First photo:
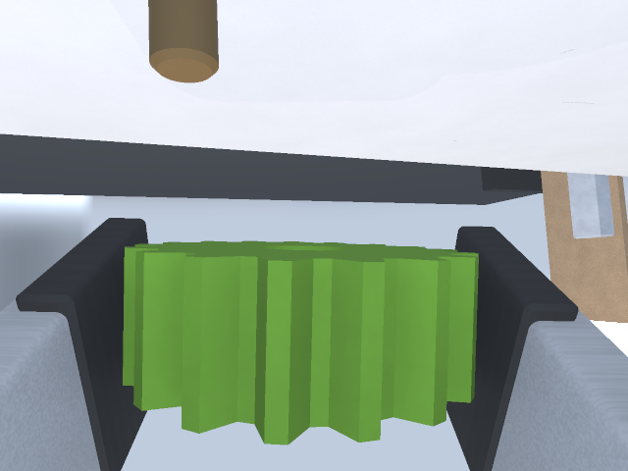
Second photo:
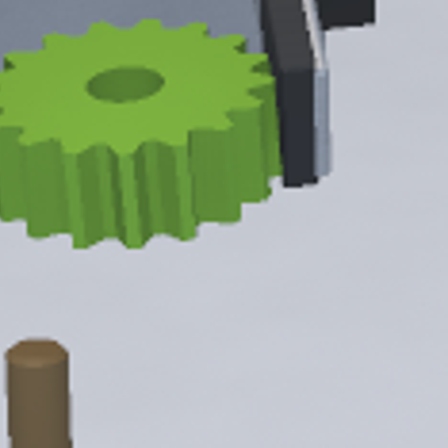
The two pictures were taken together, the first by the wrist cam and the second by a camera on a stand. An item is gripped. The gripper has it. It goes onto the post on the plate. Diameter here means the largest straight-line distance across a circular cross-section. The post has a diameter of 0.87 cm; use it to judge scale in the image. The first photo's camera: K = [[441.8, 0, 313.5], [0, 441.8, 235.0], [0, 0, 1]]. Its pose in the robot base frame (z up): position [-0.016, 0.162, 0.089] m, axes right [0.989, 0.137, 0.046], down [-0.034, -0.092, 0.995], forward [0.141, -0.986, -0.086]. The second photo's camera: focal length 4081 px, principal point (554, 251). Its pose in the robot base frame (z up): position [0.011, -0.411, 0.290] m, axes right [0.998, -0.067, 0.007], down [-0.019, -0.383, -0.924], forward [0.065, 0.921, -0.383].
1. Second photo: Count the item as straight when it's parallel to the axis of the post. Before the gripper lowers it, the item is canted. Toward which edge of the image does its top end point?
Left

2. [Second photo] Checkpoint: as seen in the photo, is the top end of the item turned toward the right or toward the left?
left

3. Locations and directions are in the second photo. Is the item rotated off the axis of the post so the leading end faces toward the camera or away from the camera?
away

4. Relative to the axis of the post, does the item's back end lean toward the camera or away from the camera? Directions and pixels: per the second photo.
toward

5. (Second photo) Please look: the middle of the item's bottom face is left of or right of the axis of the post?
right

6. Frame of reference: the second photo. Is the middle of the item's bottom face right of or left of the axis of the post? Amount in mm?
right, 14.3 mm

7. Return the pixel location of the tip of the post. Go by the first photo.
(184, 71)

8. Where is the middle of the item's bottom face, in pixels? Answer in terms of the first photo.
(304, 247)

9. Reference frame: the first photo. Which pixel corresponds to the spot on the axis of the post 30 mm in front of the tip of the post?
(190, 305)

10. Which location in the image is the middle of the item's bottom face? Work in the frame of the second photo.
(134, 177)

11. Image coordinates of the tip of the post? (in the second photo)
(36, 348)

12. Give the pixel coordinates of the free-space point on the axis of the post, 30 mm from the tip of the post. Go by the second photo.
(27, 144)

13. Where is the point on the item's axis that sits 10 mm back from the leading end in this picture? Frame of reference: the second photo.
(127, 112)

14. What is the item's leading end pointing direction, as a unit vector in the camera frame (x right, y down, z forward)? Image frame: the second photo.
[0.04, 0.87, 0.49]

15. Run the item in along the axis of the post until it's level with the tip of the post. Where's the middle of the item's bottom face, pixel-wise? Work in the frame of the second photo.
(139, 336)

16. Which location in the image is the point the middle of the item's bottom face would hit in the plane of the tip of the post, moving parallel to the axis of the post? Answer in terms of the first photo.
(295, 61)
